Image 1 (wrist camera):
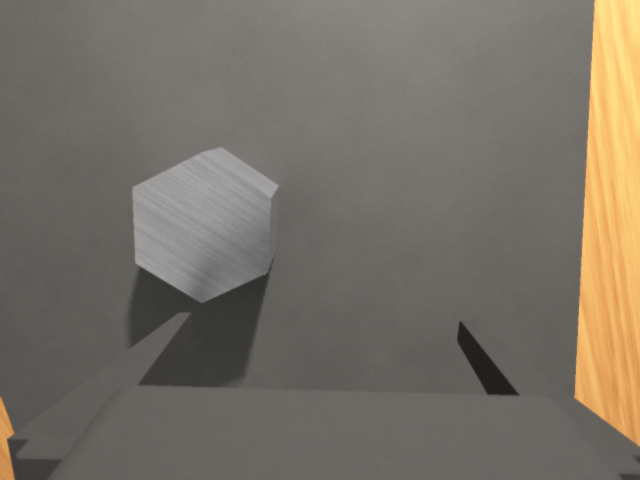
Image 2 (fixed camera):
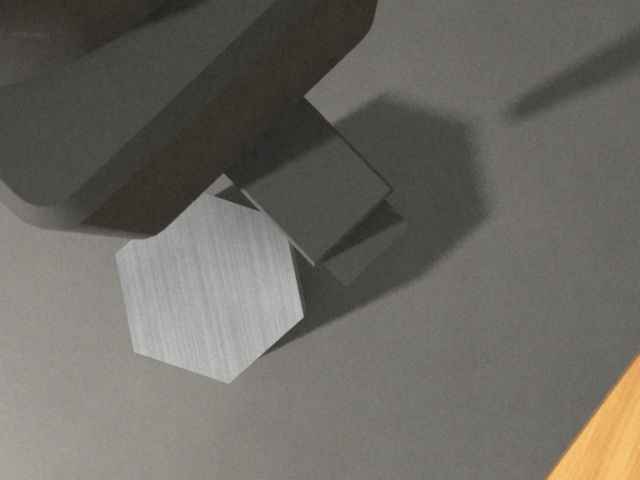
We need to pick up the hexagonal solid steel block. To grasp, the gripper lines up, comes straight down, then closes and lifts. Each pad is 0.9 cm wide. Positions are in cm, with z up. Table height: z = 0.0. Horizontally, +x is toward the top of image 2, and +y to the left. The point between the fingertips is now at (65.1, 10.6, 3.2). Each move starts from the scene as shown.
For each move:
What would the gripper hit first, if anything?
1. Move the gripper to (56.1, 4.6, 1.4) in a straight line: The hexagonal solid steel block
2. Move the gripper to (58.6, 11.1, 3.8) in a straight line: Nothing
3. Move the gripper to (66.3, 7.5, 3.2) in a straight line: Nothing
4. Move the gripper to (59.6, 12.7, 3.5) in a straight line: Nothing
